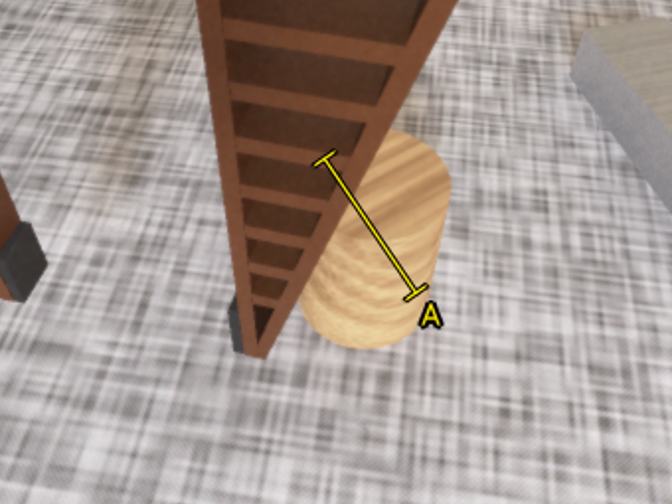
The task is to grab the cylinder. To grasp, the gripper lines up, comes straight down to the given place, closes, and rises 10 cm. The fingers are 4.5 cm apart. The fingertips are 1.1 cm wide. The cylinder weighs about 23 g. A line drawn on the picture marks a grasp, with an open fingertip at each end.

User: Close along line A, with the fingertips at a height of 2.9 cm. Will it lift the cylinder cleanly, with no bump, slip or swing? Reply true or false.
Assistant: true
